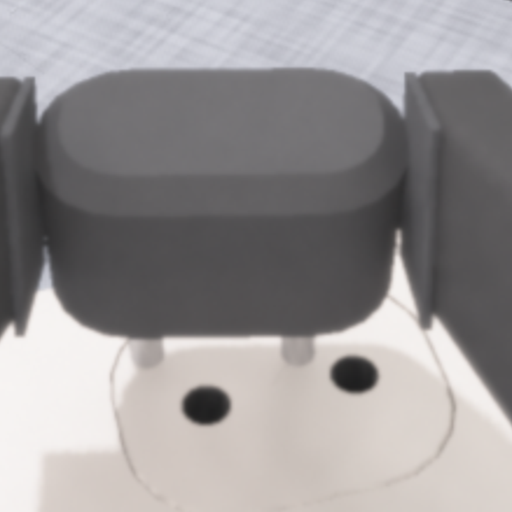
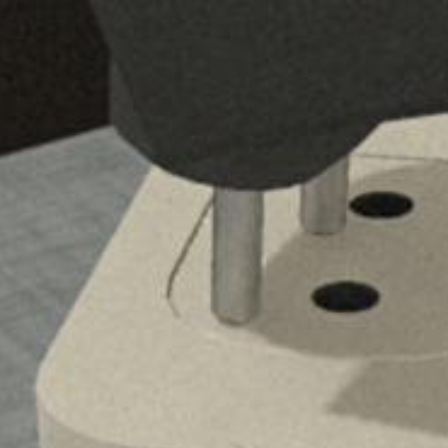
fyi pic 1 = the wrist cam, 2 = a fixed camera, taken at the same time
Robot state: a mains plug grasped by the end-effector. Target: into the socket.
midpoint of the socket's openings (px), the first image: (281, 389)
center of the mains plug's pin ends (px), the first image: (222, 355)
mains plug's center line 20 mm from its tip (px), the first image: (222, 254)
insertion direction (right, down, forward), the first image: [0.00, 0.75, 0.66]
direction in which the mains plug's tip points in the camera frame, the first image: [-0.01, 0.71, 0.70]
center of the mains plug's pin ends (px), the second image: (279, 269)
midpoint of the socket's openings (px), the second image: (364, 249)
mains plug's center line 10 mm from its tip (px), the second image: (284, 166)
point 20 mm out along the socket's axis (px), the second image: (364, 38)
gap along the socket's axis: 0.3 mm
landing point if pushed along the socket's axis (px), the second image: (279, 272)
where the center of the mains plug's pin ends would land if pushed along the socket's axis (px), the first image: (222, 357)
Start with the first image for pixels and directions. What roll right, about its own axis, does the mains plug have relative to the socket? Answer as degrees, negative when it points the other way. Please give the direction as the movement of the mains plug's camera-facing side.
-13.1
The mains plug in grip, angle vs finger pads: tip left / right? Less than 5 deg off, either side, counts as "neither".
neither
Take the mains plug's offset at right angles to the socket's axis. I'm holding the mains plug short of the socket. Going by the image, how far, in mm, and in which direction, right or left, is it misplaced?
7.4 mm, left
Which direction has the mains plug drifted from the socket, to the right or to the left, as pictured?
It has drifted to the left.
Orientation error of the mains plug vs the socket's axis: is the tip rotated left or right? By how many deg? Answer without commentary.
0.5 deg left
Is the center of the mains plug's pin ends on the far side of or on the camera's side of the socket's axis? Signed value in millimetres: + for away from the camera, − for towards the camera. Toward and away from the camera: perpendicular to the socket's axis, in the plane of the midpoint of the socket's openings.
5.0
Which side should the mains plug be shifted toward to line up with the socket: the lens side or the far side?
the lens side
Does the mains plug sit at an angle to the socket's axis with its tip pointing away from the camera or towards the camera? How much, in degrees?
3.6 deg away
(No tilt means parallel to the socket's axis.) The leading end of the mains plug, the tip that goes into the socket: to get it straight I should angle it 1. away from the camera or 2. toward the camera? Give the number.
2
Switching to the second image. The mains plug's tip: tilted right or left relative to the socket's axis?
left
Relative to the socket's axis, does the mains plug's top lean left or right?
right
